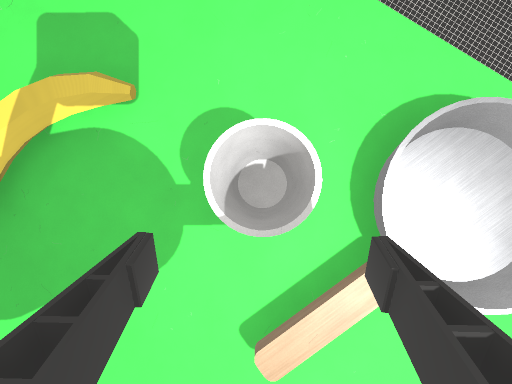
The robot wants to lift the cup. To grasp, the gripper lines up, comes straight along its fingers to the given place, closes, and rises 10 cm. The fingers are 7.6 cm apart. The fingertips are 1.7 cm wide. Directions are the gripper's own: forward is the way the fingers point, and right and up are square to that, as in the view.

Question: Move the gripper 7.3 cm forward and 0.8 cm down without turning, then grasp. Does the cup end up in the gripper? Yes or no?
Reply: Yes

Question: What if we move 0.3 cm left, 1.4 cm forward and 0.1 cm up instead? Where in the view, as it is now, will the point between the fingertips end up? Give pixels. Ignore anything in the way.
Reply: (254, 231)

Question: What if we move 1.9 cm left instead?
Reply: (208, 253)
